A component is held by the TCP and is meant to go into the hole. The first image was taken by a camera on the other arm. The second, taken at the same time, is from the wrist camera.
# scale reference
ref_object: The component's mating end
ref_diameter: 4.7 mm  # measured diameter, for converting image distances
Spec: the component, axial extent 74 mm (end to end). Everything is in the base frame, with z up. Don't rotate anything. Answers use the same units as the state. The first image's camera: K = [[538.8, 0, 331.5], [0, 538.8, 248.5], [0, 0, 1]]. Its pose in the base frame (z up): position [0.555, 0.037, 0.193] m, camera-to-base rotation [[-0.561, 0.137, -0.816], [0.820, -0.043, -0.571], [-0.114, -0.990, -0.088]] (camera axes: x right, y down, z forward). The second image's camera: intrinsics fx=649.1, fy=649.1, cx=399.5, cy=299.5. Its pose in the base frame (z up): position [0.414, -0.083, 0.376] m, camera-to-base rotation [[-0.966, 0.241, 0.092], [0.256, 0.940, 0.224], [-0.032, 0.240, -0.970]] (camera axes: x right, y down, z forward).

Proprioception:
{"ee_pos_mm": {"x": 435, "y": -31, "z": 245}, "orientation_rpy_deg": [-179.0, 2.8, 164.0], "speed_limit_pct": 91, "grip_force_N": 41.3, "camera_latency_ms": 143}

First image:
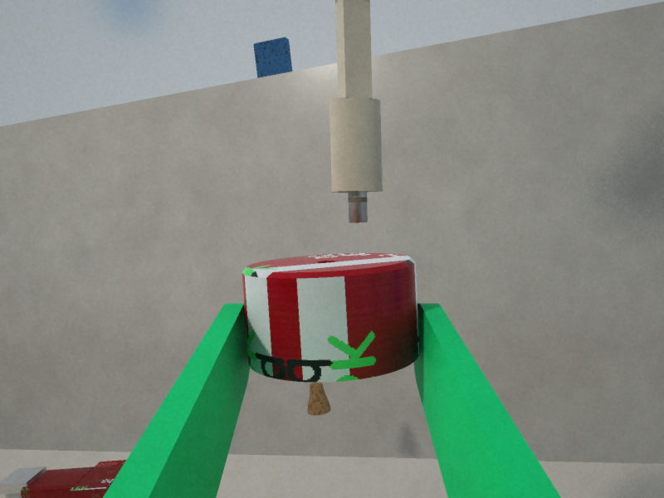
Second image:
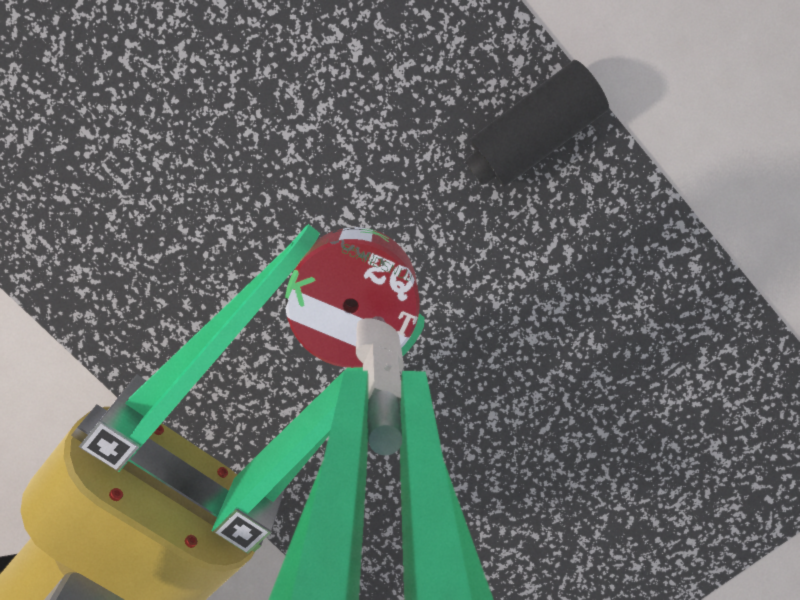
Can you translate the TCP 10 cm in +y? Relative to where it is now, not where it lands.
{"x": 0, "y": 100, "z": 0}
